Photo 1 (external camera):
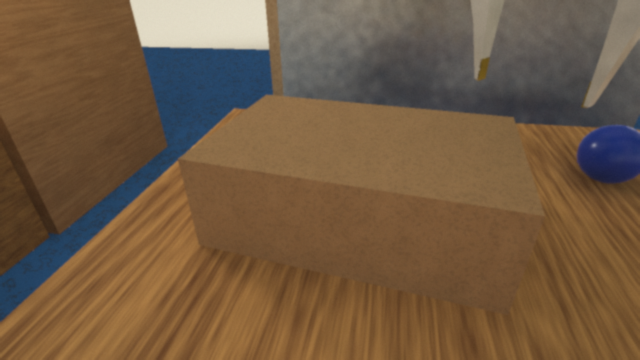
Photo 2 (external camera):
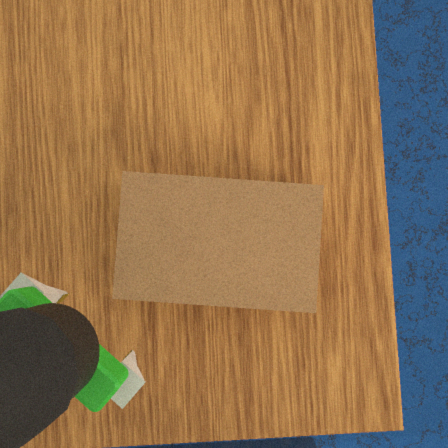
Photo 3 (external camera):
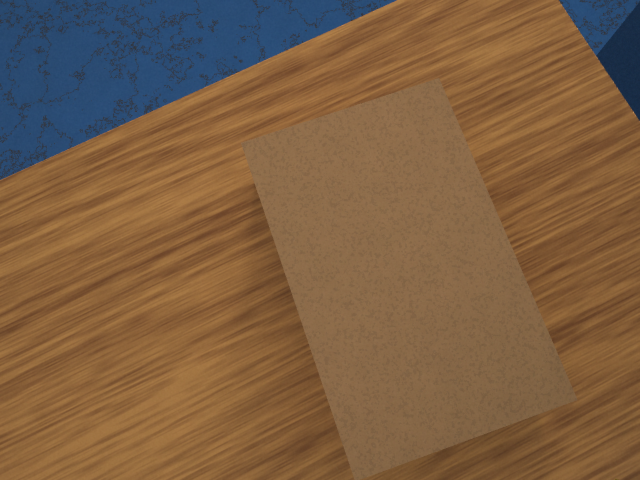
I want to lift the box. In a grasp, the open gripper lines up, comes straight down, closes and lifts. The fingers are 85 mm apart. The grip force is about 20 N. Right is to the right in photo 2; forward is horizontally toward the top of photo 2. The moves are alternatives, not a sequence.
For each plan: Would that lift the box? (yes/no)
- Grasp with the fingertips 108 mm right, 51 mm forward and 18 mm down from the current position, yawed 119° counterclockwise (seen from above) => no
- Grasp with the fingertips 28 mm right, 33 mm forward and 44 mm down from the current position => no
